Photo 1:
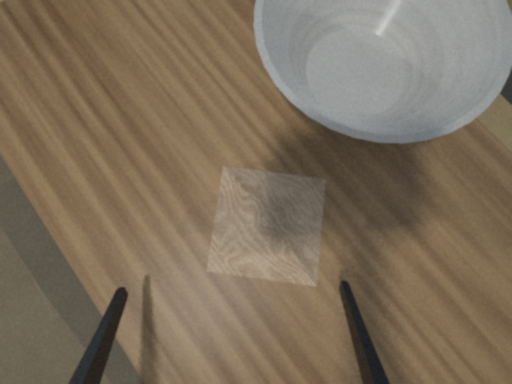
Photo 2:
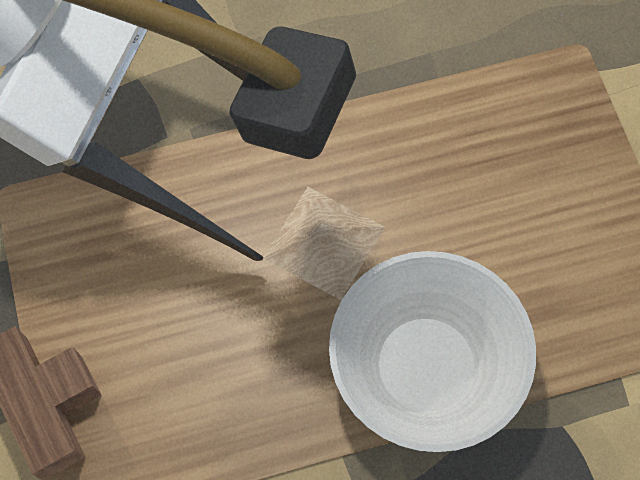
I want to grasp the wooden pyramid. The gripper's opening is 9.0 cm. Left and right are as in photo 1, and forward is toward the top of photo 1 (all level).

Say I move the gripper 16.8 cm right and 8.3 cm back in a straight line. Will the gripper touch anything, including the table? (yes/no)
yes
